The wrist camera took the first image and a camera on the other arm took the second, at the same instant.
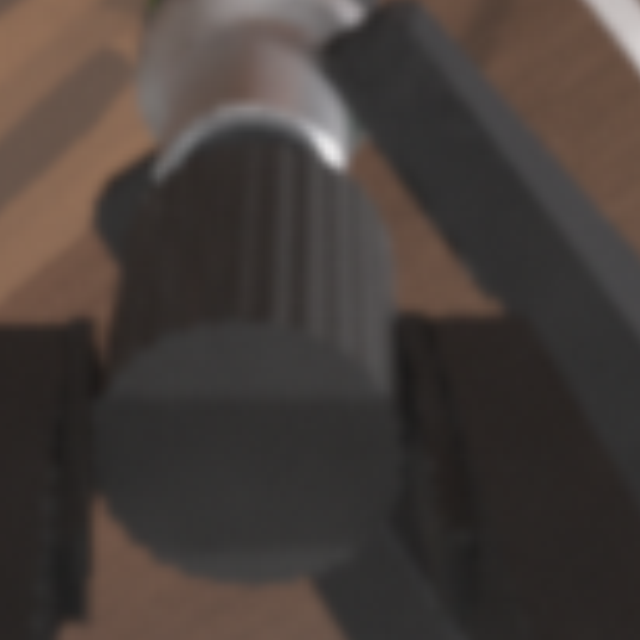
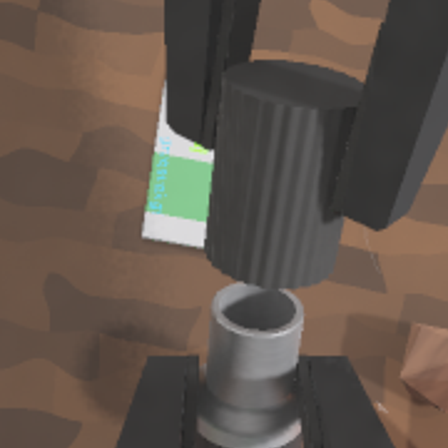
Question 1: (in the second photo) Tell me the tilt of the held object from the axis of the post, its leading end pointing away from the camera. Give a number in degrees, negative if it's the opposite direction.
-3

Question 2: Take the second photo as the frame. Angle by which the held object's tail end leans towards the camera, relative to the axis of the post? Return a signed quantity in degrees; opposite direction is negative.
-3

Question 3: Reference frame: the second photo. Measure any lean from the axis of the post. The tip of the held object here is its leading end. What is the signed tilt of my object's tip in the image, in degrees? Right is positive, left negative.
-2°

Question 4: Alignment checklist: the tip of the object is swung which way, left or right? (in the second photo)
left
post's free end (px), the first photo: (249, 192)
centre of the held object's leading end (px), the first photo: (257, 262)
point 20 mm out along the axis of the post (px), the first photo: (239, 324)
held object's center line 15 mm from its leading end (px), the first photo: (251, 358)
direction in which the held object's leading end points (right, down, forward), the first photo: [0.09, -0.44, 0.89]
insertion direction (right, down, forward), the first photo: [0.10, -0.50, 0.86]
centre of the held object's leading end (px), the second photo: (269, 254)
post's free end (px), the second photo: (257, 306)
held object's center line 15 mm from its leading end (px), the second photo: (283, 168)
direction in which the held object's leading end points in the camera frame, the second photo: [-0.11, 0.83, 0.55]
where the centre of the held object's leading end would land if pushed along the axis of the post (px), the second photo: (262, 309)
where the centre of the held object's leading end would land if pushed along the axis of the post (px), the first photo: (261, 193)
